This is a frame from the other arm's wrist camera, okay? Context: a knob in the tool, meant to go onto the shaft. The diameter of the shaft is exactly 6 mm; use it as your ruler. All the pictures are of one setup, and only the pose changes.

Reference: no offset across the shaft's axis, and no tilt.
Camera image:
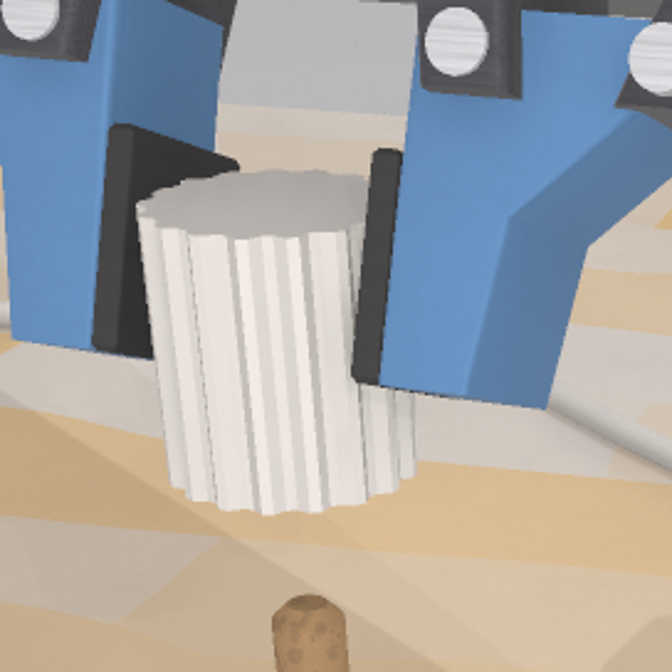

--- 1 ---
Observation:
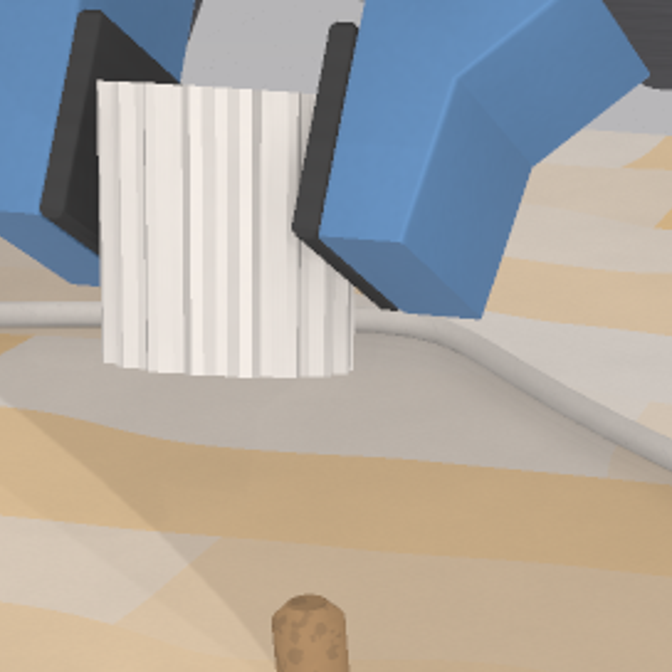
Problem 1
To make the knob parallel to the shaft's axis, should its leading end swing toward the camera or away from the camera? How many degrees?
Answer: Away, 13°

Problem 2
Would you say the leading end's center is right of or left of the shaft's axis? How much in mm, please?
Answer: Left, 4.4 mm

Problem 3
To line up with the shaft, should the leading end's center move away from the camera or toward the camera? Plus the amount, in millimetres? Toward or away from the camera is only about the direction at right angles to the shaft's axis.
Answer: Toward, 6.8 mm
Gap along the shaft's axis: 18.1 mm

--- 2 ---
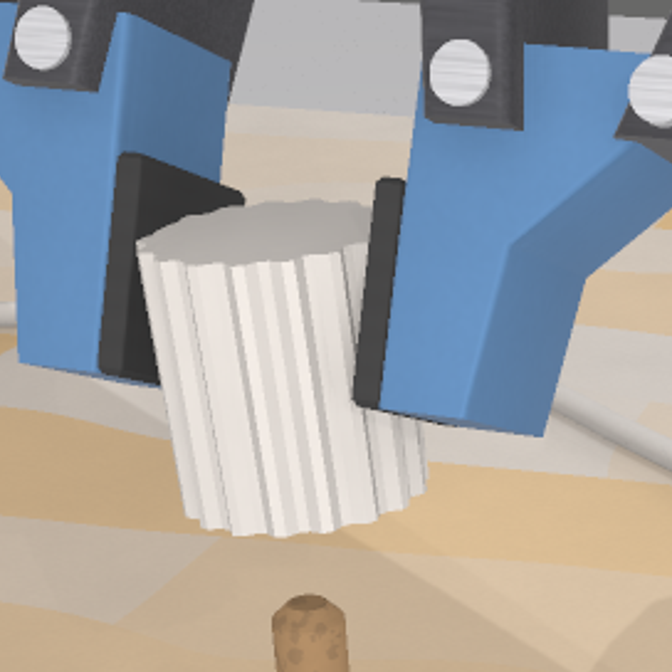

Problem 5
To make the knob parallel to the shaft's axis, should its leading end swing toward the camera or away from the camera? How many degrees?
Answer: Away, 2°

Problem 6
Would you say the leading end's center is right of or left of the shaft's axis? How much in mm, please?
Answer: Right, 0.8 mm

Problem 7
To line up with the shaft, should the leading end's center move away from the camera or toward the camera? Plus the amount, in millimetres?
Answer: Toward, 1.3 mm
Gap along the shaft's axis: 9.0 mm

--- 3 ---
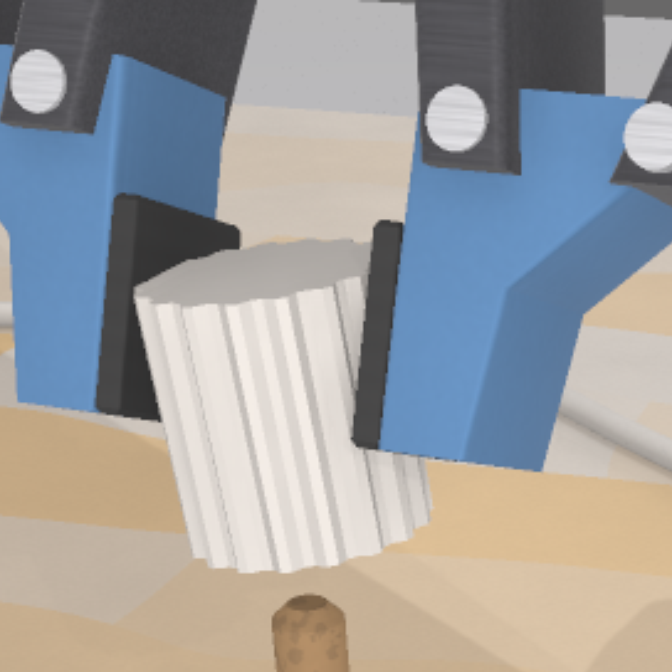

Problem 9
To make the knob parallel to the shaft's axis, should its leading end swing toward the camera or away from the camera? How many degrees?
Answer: Away, 4°

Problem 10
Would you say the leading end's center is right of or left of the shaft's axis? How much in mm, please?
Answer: Right, 1.0 mm

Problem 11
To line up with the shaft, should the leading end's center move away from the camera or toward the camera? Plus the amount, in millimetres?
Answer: Toward, 1.0 mm
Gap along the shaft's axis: 6.0 mm

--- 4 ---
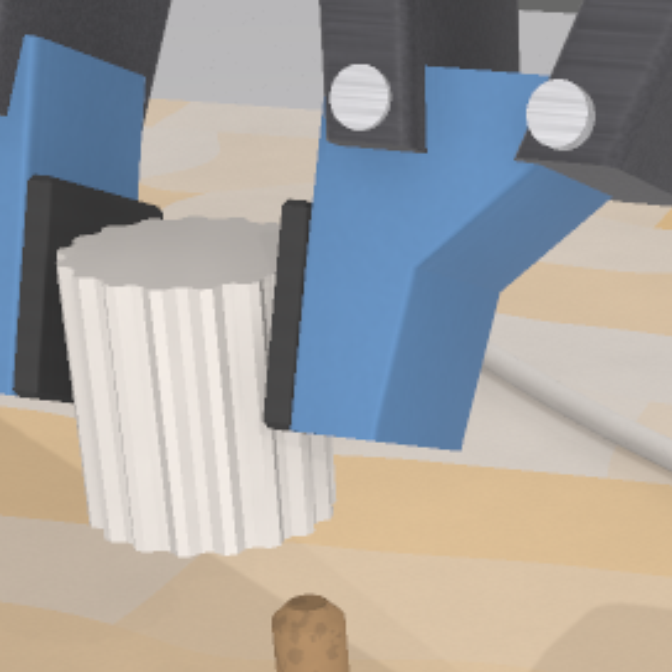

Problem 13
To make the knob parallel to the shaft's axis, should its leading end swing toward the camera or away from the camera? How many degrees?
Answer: 0°

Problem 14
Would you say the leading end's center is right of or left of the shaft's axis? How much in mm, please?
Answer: Left, 6.7 mm

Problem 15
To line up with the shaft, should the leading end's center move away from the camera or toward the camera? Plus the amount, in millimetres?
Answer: Toward, 3.4 mm
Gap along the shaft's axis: 7.4 mm

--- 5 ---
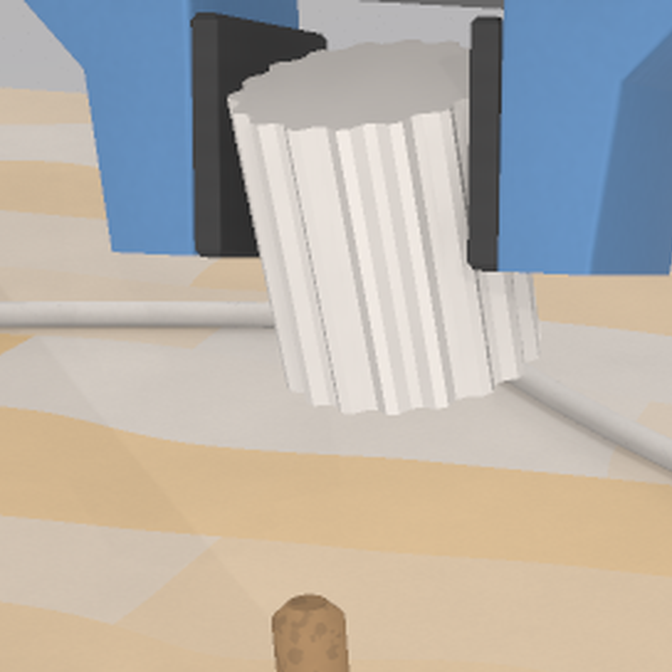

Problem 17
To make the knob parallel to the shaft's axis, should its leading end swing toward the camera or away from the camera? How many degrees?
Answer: Toward, 4°

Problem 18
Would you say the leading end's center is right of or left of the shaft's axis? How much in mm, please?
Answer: Right, 9.7 mm

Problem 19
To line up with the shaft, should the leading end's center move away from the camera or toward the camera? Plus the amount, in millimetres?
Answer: Away, 4.1 mm
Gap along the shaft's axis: 21.5 mm

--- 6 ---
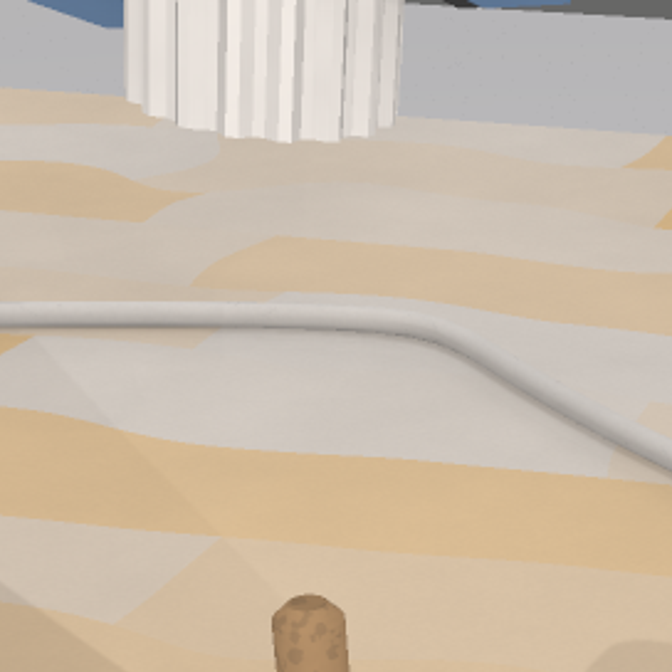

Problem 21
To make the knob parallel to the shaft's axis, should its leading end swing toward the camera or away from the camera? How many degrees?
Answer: Toward, 3°

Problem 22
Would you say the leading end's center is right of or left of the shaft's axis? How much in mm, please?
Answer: 0.0 mm

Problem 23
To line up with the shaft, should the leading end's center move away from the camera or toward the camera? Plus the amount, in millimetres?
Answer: Toward, 0.1 mm
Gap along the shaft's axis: 39.7 mm

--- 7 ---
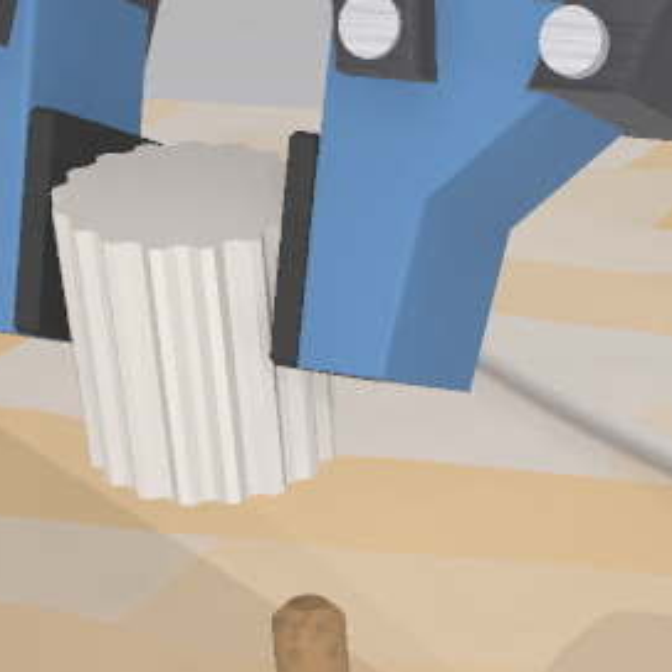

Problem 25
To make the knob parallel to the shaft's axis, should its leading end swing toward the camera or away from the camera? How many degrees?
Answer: Toward, 9°

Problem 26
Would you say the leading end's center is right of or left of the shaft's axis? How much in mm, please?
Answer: Left, 6.1 mm

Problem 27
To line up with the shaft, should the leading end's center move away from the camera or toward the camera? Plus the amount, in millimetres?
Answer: Toward, 4.1 mm
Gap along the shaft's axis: 12.6 mm
